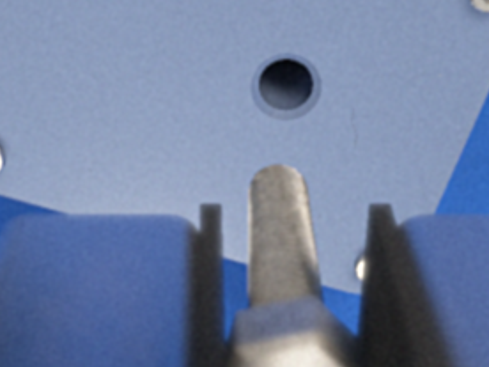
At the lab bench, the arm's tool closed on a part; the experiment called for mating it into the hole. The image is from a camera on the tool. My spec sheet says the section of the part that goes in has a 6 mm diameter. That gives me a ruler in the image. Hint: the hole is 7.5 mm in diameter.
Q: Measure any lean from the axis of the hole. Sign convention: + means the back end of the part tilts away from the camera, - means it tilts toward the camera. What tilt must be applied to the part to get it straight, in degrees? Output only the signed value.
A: +2
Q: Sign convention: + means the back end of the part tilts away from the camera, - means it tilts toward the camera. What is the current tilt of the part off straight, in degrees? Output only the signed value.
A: -2
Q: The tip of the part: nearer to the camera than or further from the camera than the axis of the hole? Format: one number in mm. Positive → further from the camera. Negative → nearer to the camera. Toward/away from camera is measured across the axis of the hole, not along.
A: -2.5
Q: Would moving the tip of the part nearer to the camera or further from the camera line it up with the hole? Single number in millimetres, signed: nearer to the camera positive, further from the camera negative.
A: -2.5
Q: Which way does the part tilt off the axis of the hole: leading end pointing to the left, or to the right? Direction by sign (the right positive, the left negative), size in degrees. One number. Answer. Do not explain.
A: 0
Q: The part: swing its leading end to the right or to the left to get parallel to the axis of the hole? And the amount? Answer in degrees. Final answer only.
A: 0°
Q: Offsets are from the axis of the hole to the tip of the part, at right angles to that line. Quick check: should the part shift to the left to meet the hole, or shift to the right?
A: It should shift to the right.
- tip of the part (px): (277, 190)
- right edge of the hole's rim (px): (313, 84)
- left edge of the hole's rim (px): (258, 89)
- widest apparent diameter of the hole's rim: 55 px
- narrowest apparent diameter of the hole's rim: 52 px
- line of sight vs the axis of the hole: 20°
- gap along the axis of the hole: 36.7 mm
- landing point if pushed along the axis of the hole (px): (270, 71)
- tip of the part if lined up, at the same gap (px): (299, 210)
